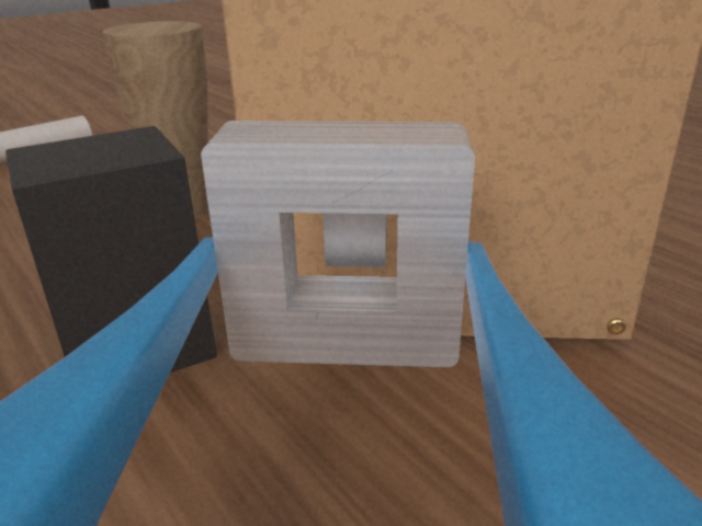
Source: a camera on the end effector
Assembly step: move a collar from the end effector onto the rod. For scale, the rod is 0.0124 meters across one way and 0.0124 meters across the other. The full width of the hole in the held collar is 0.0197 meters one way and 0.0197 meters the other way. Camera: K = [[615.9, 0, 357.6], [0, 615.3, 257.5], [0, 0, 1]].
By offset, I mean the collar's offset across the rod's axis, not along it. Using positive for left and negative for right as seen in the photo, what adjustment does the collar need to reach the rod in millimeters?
-2 mm
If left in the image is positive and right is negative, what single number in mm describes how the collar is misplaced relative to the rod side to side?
+2 mm
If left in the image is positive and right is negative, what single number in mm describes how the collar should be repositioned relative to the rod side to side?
-2 mm
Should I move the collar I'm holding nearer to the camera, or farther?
I should move it farther.
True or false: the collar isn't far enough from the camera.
True
